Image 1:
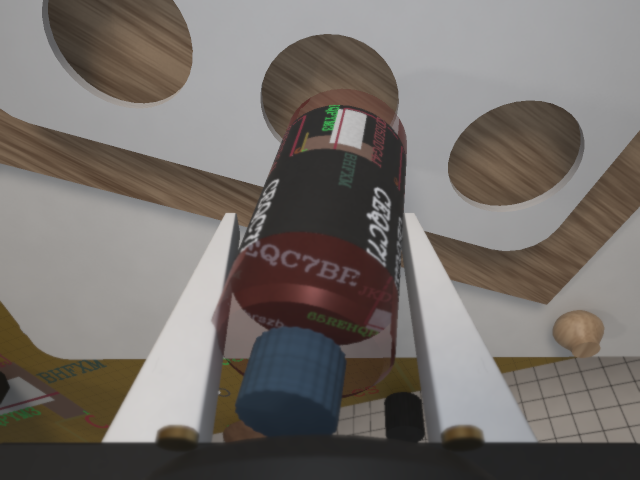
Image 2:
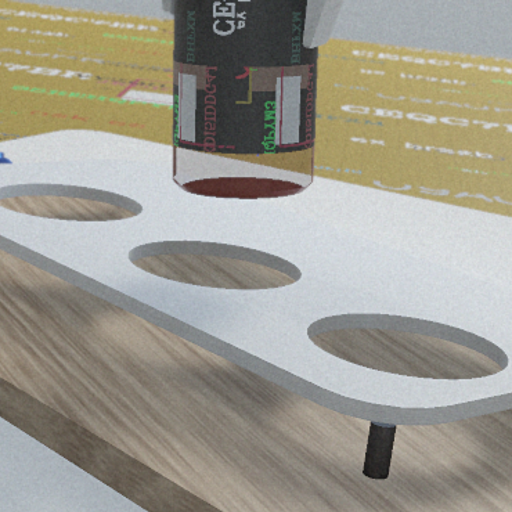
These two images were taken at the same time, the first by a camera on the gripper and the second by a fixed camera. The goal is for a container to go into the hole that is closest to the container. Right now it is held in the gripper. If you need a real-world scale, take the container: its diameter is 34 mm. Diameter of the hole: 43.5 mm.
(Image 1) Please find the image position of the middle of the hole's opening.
(329, 104)
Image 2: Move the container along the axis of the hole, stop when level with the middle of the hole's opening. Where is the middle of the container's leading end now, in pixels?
(232, 269)
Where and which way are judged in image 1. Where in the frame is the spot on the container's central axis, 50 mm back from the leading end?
(318, 267)
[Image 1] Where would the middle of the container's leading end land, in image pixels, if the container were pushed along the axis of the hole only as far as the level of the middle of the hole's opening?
(347, 107)
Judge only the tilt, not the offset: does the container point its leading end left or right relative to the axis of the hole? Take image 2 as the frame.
Right
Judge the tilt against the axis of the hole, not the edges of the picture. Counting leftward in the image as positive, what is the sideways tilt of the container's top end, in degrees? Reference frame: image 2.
6°
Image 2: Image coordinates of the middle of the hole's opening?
(214, 263)
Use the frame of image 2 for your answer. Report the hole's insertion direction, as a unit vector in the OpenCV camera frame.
[-0.10, 0.95, 0.31]
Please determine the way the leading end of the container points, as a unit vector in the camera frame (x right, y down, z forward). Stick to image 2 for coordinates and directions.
[0.00, 0.96, 0.27]
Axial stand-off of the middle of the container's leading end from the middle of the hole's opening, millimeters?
20.8 mm
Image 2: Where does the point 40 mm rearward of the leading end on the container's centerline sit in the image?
(246, 19)
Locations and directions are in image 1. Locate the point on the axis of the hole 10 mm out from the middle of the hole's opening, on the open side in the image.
(327, 119)
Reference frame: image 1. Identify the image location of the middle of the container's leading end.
(346, 141)
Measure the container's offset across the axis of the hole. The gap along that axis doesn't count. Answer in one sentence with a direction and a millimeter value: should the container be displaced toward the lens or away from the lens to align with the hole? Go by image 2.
It should be displaced 3.8 mm away from the lens.
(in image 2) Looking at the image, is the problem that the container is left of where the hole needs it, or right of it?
It's right of it.
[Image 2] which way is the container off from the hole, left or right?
right
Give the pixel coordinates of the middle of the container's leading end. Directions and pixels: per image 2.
(242, 187)
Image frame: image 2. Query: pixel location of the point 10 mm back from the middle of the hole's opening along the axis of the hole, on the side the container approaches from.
(219, 224)
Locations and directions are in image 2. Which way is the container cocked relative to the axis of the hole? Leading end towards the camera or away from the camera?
Towards
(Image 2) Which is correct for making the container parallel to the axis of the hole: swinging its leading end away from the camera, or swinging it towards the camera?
Away
